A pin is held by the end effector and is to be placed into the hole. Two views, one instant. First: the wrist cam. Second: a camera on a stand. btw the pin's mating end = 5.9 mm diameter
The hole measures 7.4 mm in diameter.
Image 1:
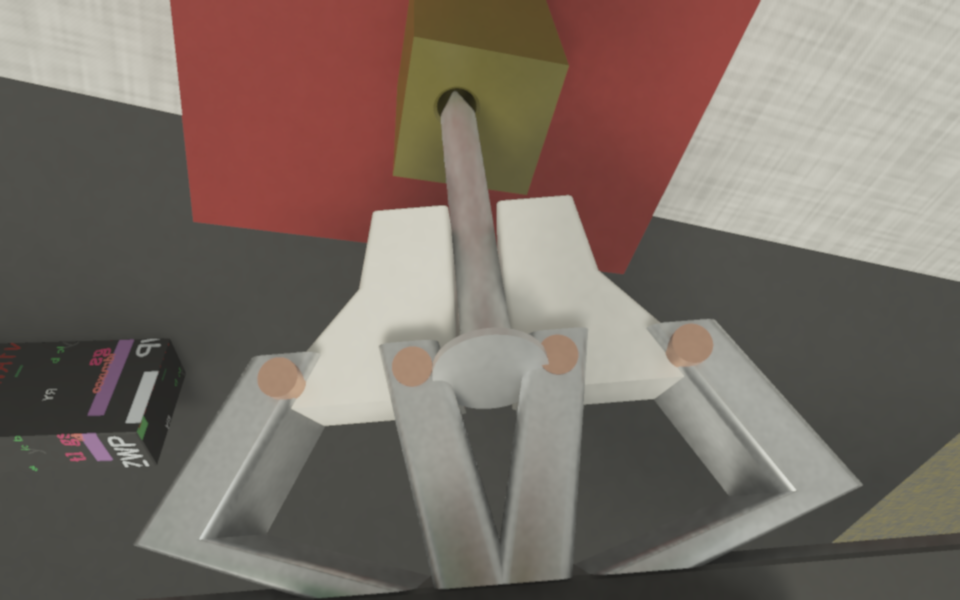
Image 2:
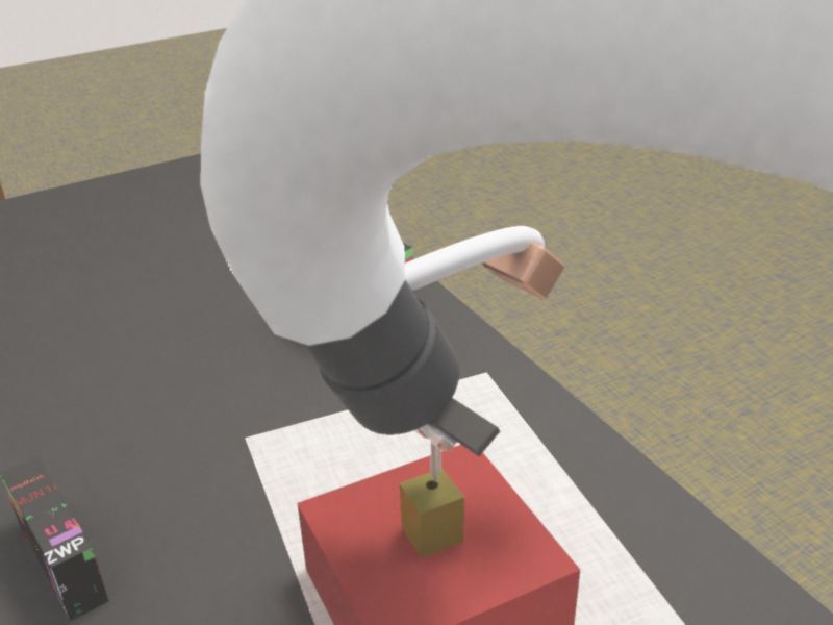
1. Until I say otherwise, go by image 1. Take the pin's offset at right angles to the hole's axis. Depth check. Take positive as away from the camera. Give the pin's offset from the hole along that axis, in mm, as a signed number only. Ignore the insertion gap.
-3.0
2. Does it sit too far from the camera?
No.
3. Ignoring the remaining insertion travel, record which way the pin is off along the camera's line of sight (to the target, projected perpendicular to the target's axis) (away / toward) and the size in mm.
Toward, 3.0 mm
